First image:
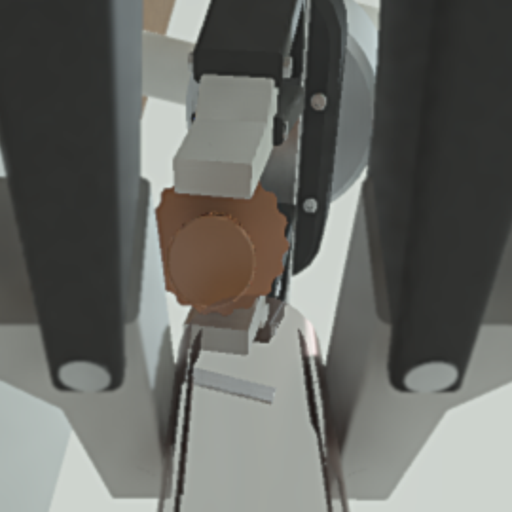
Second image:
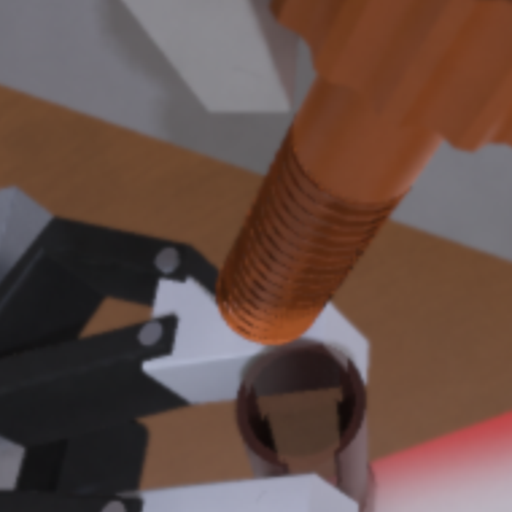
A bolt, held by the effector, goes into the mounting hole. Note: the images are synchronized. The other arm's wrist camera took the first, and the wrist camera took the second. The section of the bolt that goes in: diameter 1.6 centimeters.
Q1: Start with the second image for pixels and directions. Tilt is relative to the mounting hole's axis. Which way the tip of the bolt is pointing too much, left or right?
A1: It points too much to the left.

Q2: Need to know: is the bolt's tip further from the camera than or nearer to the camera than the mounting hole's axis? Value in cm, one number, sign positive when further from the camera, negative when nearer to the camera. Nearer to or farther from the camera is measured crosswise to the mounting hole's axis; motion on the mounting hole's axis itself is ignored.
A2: +0.71

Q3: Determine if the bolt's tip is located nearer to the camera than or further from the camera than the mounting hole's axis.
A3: further
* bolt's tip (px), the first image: (211, 263)
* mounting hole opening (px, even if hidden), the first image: (249, 361)
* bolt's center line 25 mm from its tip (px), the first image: (214, 253)
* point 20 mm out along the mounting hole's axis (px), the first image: (247, 299)
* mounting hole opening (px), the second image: (301, 402)
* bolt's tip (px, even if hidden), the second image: (267, 295)
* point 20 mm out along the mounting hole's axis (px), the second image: (293, 353)
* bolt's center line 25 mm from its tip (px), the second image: (317, 212)
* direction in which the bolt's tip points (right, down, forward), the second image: [-0.39, 0.57, 0.72]
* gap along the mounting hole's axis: 2.55 cm
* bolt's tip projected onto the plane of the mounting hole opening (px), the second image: (281, 364)
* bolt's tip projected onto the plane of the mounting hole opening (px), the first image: (205, 337)
